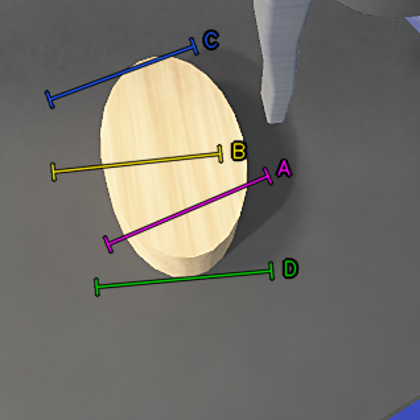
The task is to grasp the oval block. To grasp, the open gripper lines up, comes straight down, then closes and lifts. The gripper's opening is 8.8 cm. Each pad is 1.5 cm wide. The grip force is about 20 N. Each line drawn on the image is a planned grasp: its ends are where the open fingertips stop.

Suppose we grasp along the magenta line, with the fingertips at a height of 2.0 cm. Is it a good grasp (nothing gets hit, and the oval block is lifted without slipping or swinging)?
Yes
